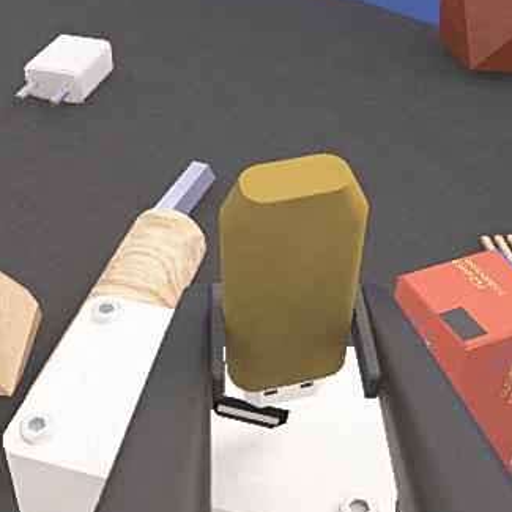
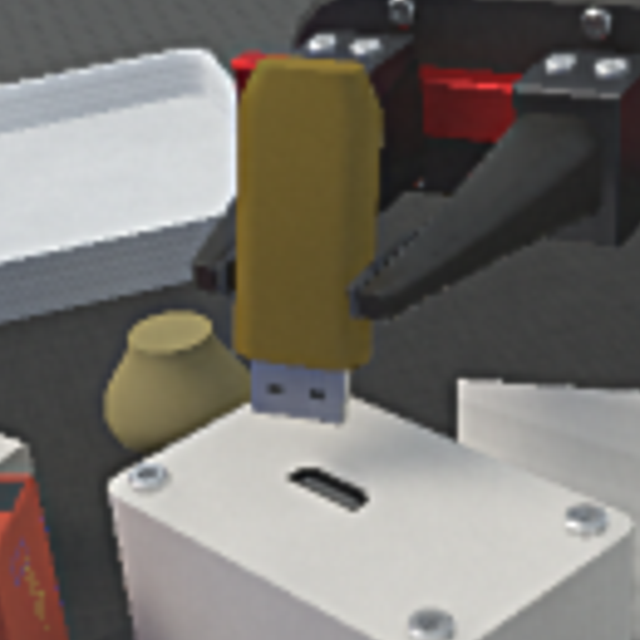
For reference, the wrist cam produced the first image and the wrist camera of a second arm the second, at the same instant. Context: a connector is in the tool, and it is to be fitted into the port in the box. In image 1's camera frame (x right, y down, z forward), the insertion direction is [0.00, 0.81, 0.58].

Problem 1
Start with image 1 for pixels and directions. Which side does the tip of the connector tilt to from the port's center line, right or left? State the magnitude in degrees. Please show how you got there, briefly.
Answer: Tip at [284, 391]
50 mm back along its center line: [295, 180]
If it were straight, that would be at [303, 139]
The difference has a component of 7.4 px left
At about 7.74 px/mm, that's 7.4 / 7.74 = 1.0 mm
Its back end leans asin(1.0 / 50) = 1° that way, so its tip points right
=> Right, 1°
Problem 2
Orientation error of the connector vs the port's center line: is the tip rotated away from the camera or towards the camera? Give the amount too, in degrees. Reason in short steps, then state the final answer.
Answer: Tip at [284, 391]
50 mm back along its center line: [295, 180]
If it were straight, that would be at [303, 139]
The difference has a component of 36.3 px towards the camera
At about 4.1 px/mm, that's 36.3 / 4.1 = 8.9 mm
Its back end leans asin(8.9 / 50) = 10° that way, so its tip points away from the camera
=> Away, 10°
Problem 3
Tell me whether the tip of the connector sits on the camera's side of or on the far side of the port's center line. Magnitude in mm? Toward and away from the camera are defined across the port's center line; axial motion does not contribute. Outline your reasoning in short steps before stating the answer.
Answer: Image 1: tip at [284, 391], port at [247, 411]
Image 2: tip at [300, 413], port at [330, 487]
Let g be the gap along the axis, d the offset away from image 1's camera, and s the offset to the right in image 1
s ≈ 6.1 mm
In image 1 it looks 3.8 mm out along the axis: 0.64 g + 0.77 d - 0.02 s = 3.8
In image 2 it looks 11.0 mm out along the axis: 0.84 g - 0.43 d + 0.33 s = 11.0
Solving: g = 9.3 mm, d = -2.7 mm
=> Camera's side, 2.7 mm
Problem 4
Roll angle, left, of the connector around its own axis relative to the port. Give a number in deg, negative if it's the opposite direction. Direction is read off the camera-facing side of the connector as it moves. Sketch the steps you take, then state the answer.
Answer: Across its tip, its midline runs from [244, 399] to [323, 382]
Matched to the port, that would run from [244, 381] to [324, 400]
So it's rolled about 29° right
=> -29
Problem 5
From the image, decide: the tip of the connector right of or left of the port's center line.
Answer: Right
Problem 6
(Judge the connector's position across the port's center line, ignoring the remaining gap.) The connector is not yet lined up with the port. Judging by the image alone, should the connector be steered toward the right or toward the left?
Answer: Toward the left
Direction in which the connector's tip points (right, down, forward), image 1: [0.04, 0.70, 0.72]
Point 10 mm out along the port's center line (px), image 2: [324, 428]
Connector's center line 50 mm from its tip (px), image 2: [310, 67]
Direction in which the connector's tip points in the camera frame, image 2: [0.00, 0.90, 0.43]
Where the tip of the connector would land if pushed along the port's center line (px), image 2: [306, 467]
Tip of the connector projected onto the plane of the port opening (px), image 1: [281, 426]
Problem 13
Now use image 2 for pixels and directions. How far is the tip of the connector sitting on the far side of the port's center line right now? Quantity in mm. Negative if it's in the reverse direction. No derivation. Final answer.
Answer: +5.9
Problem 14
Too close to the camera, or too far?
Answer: Too far.
